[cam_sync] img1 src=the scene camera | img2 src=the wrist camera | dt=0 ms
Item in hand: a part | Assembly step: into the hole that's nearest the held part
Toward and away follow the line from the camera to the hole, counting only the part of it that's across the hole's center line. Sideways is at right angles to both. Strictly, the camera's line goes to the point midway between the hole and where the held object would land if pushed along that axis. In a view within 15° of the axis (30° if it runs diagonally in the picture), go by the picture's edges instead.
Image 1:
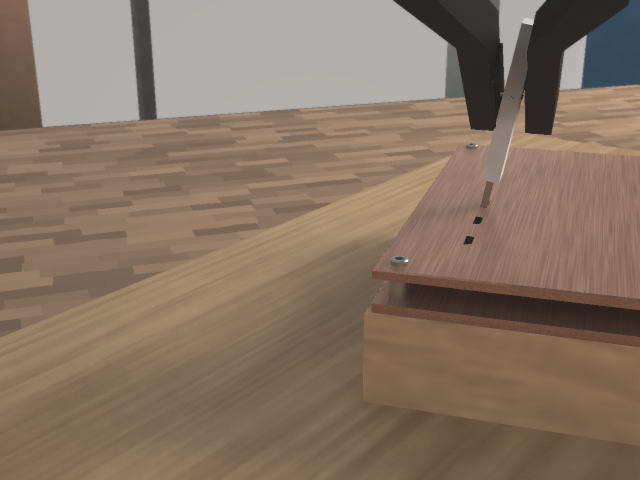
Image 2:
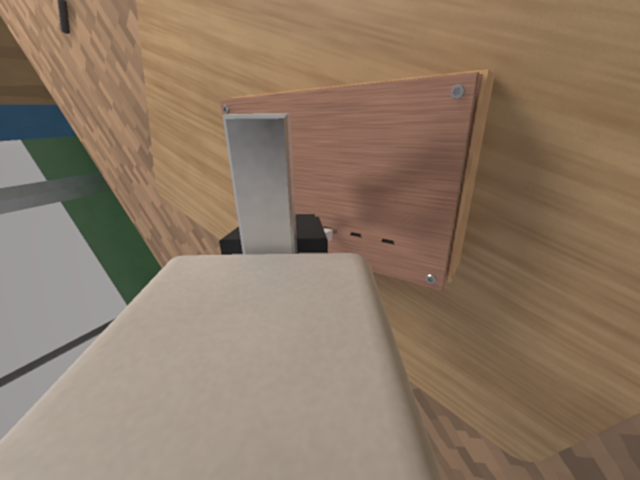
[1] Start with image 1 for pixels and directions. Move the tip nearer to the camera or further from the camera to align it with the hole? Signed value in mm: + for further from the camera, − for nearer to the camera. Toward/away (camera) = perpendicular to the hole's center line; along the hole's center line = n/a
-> +3.1
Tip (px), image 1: [484, 204]
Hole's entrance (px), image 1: [485, 202]
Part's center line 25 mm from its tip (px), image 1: [505, 124]
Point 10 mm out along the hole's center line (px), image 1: [488, 170]
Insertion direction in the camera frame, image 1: [0.00, 0.94, 0.35]
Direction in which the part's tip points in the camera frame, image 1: [-0.15, 0.88, 0.45]
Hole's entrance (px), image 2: [327, 228]
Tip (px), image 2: [332, 229]
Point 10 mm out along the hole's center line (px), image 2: [317, 235]
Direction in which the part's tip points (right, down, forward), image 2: [0.51, -0.21, 0.84]
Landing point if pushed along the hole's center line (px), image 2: [332, 229]
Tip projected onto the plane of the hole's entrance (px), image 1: [484, 205]

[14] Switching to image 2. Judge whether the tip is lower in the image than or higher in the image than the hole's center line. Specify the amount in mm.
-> 1.8 mm lower

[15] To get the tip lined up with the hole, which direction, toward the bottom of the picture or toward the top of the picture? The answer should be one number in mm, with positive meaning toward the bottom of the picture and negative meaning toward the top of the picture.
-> -1.8

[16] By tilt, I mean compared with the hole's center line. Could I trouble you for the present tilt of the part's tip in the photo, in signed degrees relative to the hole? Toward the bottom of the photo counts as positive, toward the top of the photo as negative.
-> +6°

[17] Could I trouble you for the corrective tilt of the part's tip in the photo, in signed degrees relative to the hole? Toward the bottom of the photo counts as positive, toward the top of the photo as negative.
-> -6°
